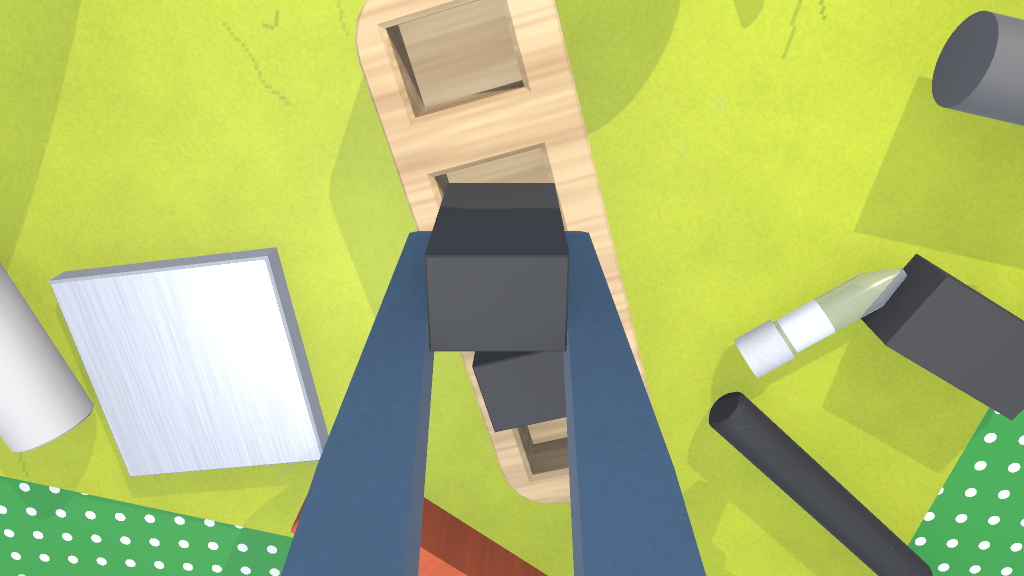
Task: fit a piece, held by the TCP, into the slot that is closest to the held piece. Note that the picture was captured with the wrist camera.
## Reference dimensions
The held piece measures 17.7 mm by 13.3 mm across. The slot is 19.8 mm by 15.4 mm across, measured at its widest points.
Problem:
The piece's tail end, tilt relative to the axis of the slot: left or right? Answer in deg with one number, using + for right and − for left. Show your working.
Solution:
Tip at x=501, y=220
30 mm back along its center line: x=498, y=291
If it were straight, that would be at x=488, y=290
The difference has a component of 9.7 px right
At about 7.63 px/mm, that's 9.7 / 7.63 = 1.3 mm
Its tail end leans asin(1.3 / 30) = 2° that way, so its tip points left
Final answer: 2
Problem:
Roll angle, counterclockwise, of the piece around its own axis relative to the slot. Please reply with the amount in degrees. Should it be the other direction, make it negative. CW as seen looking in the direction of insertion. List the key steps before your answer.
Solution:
Across its tip, its midline runs from x=449, y=220 to x=553, y=220
Matched to the slot, that would run from x=451, y=234 to x=551, y=207
So it's rolled about 16° clockwise
Final answer: -16
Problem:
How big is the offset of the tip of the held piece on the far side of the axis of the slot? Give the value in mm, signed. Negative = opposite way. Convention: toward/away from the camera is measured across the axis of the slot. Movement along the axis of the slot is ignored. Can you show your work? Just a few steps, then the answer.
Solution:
Tip at x=501, y=220, slot at x=498, y=204
Gap along the axis ≈ 9.1 mm
Pushed straight in, it lands at x=504, y=205
Its miss has a component of 0.4 px away from the camera
Scale that way ≈ 5.31 px/mm
Offset = 0.4 / 5.31 = 0.1 mm
Final answer: 0.1
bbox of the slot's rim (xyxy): [433, 149, 562, 255]
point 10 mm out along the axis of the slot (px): x=495, y=220
